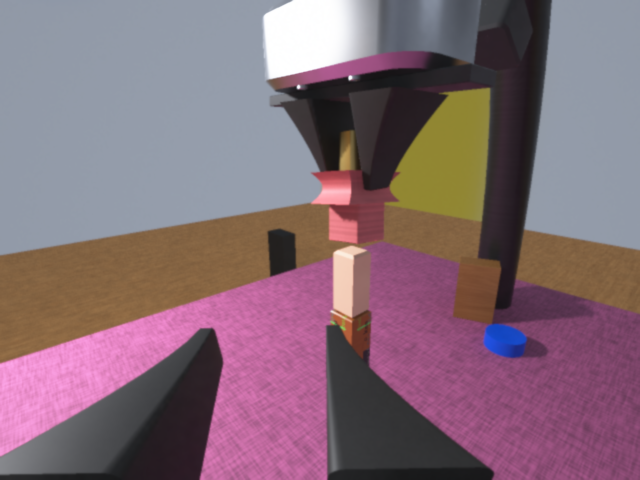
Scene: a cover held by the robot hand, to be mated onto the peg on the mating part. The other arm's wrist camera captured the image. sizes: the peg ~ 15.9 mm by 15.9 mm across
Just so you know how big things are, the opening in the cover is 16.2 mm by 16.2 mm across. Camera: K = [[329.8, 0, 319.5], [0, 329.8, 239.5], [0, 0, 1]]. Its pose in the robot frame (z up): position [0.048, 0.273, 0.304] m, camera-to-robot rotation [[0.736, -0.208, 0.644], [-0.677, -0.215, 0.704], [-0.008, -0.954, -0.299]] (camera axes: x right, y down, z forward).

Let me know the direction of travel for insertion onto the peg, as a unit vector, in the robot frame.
[0.00, 0.00, -1.00]
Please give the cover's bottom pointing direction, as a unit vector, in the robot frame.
[-0.10, -0.11, -0.99]
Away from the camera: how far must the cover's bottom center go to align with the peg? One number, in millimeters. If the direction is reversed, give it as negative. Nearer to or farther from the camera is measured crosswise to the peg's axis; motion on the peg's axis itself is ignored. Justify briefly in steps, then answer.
Bottom at (356, 239), peg at (352, 250)
Gap along the axis ≈ 11.0 mm
Pushed straight on, it lands at (356, 258)
Its miss has a component of 7.7 px nearer to the camera
Scale that way ≈ 0.58 px/mm
Offset = 7.7 / 0.58 = 13.3 mm
Answer: 13.3
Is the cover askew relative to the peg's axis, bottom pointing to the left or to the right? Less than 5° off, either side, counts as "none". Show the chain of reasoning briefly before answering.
Bottom at (356, 239)
50 mm back along its center line: (357, 146)
If it were straight, that would be at (359, 145)
The difference has a component of 2.0 px to the left
At about 1.94 px/mm, that's 2.0 / 1.94 = 1.0 mm
Its top leans asin(1.0 / 50) = 1° that way, so its bottom points to the right
Answer: none
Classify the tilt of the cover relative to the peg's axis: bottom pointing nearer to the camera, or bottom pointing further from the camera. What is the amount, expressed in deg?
9° nearer
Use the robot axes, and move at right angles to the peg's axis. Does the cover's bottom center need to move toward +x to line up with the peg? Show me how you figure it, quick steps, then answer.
Move to the right ≈ -2.3 mm, along [0.66, -0.75, 0.00]
Move further from the camera ≈ 13.2 mm, along [0.75, 0.66, 0.00]
x: -2.3 × 0.66 + 13.2 × 0.75 = 8.4 mm
Answer: yes
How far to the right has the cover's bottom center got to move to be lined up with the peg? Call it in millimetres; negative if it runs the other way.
-2.3
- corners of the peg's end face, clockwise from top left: (337, 250), (351, 245), (367, 250), (353, 255)
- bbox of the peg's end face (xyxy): [337, 245, 367, 255]
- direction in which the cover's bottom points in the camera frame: [0.01, 0.99, 0.15]
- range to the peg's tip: 19.9 cm
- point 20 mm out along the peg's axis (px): (353, 217)
